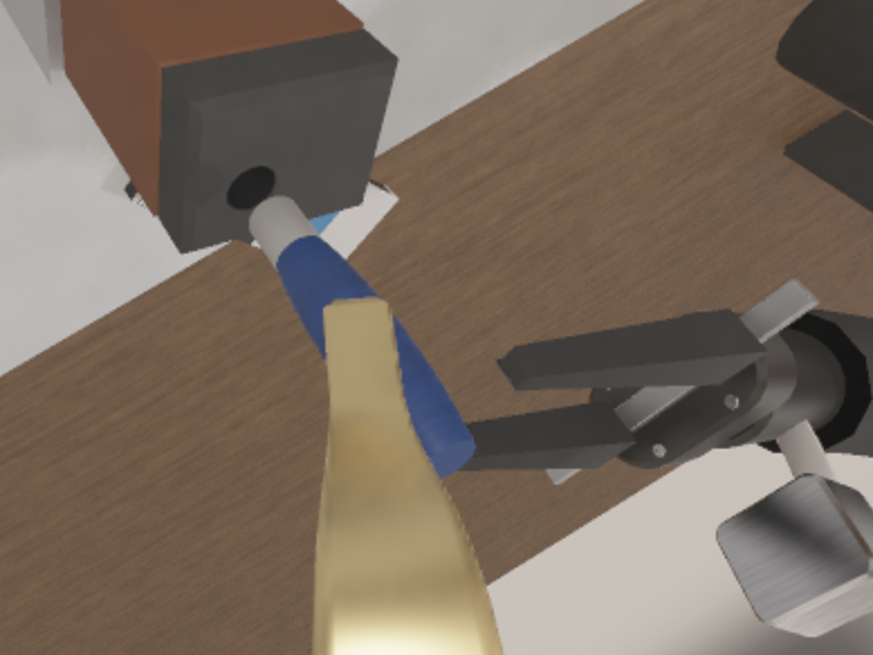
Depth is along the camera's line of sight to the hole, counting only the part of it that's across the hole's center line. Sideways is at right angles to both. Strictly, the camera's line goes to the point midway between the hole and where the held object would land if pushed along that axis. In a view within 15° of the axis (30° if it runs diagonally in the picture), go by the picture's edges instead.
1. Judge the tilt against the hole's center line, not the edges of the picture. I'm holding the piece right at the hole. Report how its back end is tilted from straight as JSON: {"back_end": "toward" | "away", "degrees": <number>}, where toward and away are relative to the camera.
{"back_end": "toward", "degrees": 3}
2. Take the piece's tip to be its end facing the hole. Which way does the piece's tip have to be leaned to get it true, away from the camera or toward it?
Toward
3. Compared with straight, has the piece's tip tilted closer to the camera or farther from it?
Farther from the camera.
